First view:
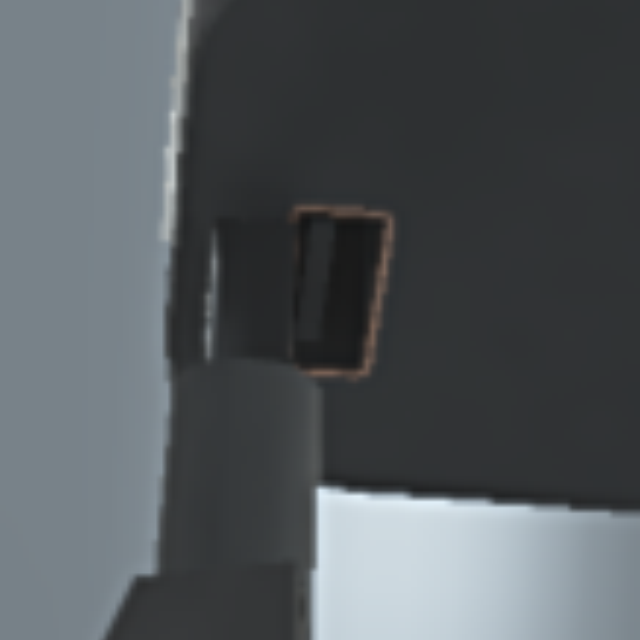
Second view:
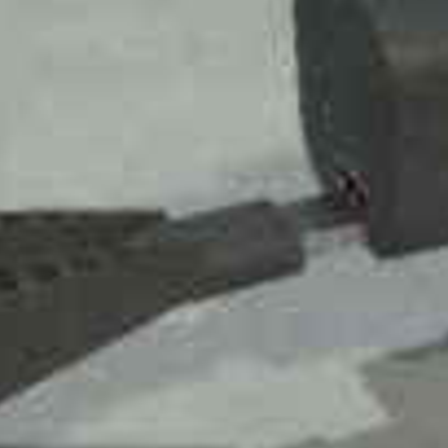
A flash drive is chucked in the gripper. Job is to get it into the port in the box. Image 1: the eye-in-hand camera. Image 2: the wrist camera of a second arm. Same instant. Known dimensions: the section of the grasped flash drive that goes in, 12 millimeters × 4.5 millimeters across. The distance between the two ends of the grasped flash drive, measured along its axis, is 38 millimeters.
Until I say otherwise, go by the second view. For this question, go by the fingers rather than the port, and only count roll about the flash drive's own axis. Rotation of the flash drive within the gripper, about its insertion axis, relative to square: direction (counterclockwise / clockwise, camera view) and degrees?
clockwise, 14°
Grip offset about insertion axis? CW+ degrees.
+14°
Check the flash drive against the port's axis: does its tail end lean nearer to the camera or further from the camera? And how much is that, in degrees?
Nearer, 2°
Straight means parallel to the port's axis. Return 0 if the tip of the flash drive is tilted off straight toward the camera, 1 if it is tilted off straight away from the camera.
1
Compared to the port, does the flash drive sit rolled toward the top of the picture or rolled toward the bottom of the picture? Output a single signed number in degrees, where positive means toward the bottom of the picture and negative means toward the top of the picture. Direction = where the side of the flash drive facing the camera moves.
0
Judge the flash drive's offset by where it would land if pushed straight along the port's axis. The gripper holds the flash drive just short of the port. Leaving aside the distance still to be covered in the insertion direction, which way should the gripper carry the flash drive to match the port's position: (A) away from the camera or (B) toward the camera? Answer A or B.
B
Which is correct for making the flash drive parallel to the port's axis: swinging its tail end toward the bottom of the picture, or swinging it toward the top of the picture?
Up
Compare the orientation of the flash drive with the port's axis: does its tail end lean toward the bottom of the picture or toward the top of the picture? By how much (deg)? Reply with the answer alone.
Down, 2°
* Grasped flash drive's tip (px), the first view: (248, 290)
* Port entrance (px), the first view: (330, 293)
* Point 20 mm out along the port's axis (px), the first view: (327, 576)
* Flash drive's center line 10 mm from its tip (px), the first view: (239, 430)
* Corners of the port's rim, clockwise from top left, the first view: (297, 209), (388, 216), (362, 372), (276, 366)
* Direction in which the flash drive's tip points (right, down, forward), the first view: [0.01, -0.68, 0.73]
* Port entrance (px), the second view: (355, 191)
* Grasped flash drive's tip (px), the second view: (353, 216)
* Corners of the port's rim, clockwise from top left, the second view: (340, 161), (369, 195), (370, 222), (342, 187)
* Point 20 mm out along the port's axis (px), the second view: (237, 217)
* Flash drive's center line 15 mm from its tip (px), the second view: (268, 238)
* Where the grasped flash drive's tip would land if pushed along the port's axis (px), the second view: (356, 215)
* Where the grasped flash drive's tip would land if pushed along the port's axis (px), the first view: (248, 285)
